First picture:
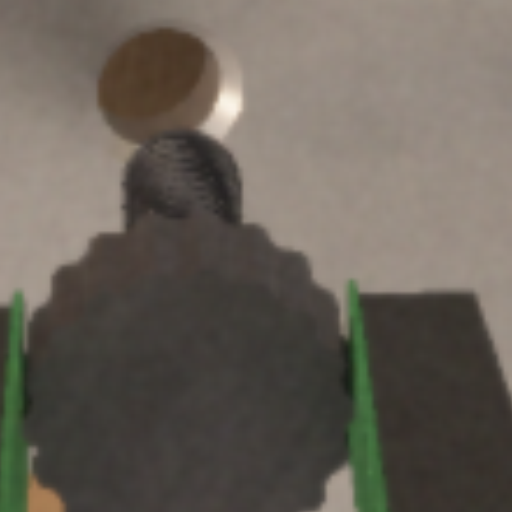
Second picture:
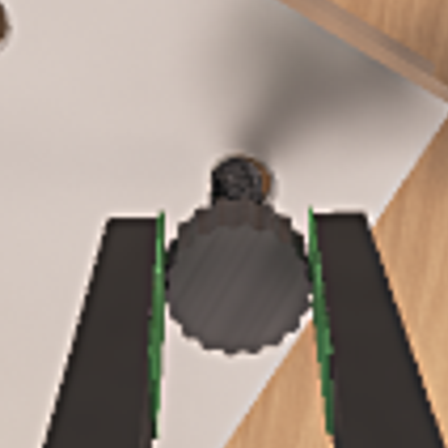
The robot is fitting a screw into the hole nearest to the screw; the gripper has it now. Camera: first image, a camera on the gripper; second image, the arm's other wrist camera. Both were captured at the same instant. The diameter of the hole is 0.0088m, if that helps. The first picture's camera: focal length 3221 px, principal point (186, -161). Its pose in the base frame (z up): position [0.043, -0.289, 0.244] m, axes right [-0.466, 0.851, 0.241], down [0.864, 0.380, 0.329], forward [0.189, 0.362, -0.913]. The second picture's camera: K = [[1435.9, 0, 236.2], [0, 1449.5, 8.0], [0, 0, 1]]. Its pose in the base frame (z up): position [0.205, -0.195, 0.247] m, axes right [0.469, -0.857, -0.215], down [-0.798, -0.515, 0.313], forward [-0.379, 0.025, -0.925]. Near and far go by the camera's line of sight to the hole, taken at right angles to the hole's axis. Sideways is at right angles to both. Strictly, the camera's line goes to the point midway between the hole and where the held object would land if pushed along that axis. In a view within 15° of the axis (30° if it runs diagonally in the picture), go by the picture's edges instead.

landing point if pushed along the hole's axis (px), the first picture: (160, 142)
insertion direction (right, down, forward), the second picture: [0.22, -0.31, 0.92]
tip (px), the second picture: (235, 180)
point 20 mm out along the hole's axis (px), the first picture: (239, 224)
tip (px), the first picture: (181, 179)
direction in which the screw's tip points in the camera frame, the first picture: [-0.01, -0.33, 0.94]
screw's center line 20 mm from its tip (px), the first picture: (185, 321)
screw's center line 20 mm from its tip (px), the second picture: (236, 246)

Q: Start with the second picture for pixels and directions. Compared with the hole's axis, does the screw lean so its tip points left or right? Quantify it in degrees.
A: 12.3° left

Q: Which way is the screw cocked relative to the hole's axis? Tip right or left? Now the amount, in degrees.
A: 12.3° left
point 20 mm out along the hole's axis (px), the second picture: (212, 246)
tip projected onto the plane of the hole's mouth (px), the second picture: (243, 164)

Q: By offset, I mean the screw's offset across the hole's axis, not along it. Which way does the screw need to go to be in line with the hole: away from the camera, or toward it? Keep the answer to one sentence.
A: It needs to go away from the camera.

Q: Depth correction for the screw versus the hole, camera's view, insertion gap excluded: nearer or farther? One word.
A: farther
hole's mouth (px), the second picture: (242, 185)
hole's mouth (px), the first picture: (163, 94)

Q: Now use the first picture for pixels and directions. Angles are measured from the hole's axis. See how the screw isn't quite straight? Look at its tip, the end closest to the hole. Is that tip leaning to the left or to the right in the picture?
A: Right

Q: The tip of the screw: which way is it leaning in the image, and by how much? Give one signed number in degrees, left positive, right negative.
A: -11.5°
